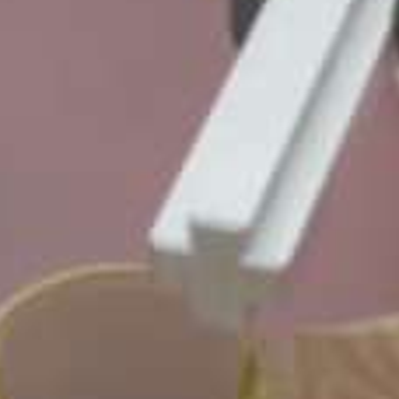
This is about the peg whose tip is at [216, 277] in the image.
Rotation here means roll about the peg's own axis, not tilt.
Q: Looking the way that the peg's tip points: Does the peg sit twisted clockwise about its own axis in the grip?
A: no
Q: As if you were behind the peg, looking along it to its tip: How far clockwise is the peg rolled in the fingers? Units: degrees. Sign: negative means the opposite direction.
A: -17
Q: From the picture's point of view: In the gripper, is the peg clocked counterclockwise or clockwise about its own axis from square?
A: clockwise
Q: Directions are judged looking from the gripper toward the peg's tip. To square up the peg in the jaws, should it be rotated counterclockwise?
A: no
